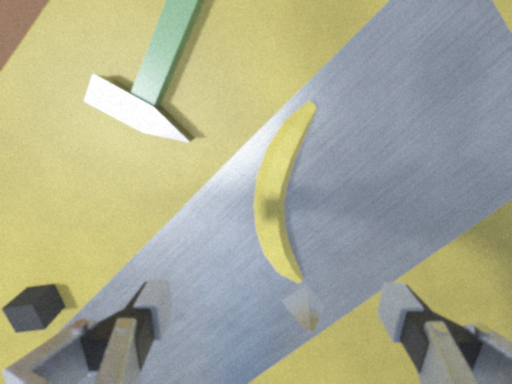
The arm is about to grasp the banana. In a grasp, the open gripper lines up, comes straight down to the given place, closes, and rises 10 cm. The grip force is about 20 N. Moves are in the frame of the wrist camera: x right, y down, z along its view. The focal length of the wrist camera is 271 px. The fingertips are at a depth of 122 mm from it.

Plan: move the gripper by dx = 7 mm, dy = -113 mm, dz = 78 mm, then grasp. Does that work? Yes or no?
No

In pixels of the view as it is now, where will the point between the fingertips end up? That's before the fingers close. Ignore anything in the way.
(277, 103)

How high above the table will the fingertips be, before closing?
13 mm

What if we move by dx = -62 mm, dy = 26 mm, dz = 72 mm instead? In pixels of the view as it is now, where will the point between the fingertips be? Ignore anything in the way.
(182, 294)

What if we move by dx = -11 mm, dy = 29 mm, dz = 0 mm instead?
(250, 361)

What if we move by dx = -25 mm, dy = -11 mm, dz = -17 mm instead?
(214, 286)

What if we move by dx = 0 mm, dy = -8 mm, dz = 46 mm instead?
(270, 255)

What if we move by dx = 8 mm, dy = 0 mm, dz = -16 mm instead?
(298, 313)

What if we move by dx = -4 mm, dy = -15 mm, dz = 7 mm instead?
(266, 260)

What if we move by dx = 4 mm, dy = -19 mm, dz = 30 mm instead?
(278, 243)
